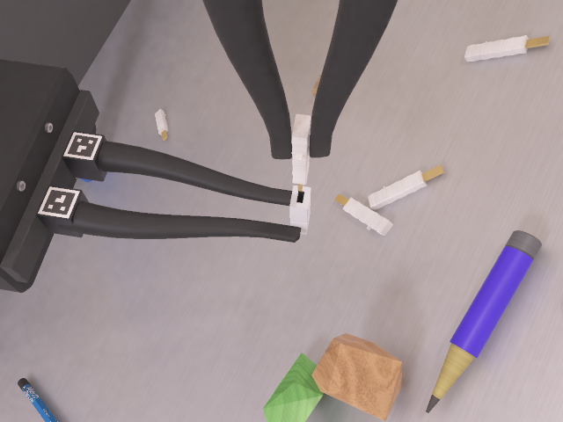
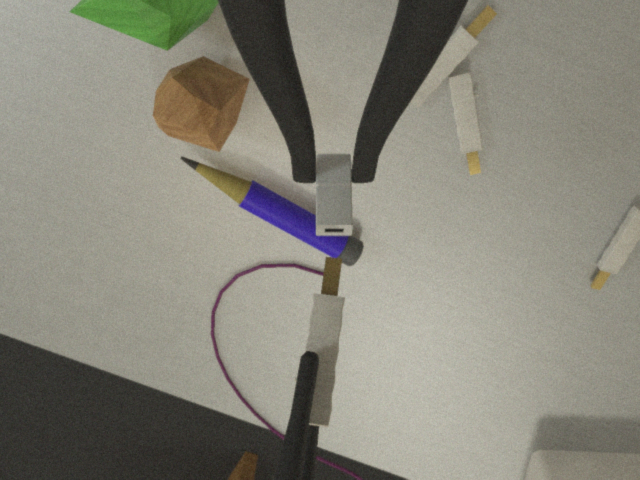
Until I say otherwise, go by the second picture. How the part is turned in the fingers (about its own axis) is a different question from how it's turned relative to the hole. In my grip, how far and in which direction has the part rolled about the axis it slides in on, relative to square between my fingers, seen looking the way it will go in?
11° clockwise
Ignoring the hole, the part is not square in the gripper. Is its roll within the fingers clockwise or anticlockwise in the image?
Clockwise
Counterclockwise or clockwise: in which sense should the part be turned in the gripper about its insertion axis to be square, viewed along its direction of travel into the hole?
Counterclockwise
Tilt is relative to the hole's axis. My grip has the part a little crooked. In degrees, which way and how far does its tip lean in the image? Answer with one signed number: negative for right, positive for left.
-8°
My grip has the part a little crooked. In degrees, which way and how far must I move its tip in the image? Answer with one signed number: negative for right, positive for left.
8°
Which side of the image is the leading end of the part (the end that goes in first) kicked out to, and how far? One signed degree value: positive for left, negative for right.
-8°
